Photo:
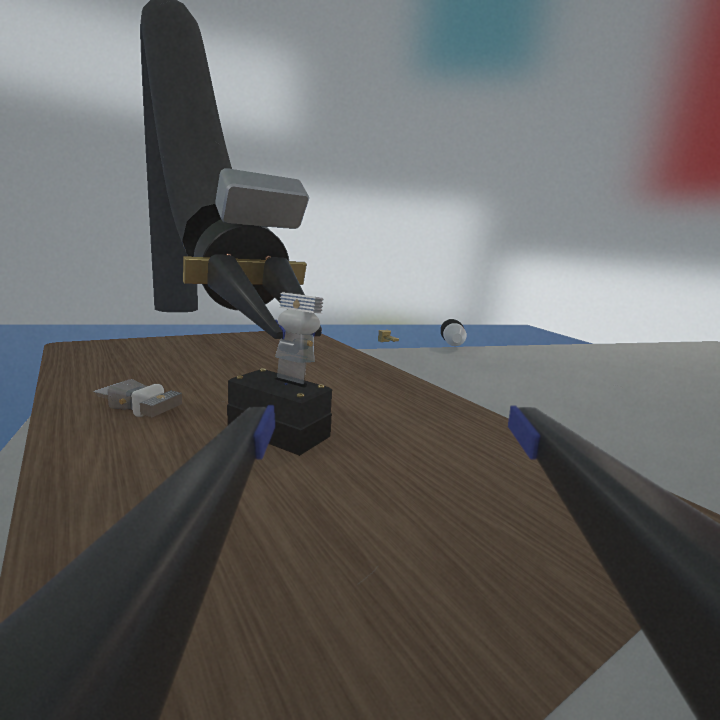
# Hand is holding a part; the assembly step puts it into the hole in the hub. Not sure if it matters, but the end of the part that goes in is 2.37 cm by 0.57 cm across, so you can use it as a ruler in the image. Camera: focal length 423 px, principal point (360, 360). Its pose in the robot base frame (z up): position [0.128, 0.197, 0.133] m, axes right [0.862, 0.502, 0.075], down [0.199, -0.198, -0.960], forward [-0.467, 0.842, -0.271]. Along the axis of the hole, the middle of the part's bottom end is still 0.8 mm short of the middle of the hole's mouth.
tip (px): (292, 380)
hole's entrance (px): (292, 381)
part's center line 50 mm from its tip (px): (300, 307)
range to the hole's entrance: 29.2 cm
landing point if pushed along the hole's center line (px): (292, 381)
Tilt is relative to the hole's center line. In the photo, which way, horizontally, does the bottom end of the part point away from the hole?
Left
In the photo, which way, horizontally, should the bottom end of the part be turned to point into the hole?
Right
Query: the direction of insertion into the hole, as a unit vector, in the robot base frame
[0.00, 0.00, -1.00]
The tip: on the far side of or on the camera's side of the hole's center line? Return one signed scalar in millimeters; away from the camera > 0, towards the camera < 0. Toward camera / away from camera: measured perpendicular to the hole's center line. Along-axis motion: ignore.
0.6
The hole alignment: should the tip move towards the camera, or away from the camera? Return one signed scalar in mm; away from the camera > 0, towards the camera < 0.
-0.6
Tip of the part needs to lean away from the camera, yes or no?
Yes
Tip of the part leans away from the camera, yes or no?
No
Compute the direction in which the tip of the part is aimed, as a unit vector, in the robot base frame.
[0.02, -0.16, -0.99]
